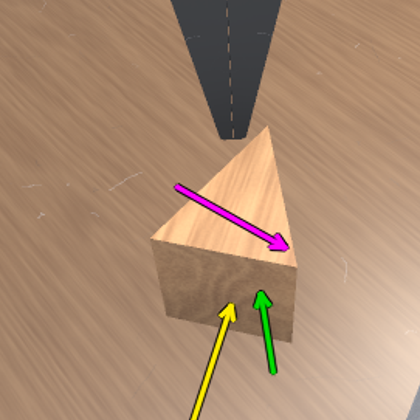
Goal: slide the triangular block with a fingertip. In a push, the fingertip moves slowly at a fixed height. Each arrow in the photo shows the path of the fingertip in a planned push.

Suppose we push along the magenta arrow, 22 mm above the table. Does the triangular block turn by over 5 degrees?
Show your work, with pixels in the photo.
The push goes from (177, 187) to (284, 247).
In the photo, it goes mostly right.
The center of mass is at (240, 248).
The push's line passes above the center of mass.
Pushing right, above the center of mass, turns it clockwise.
Answer: Yes.
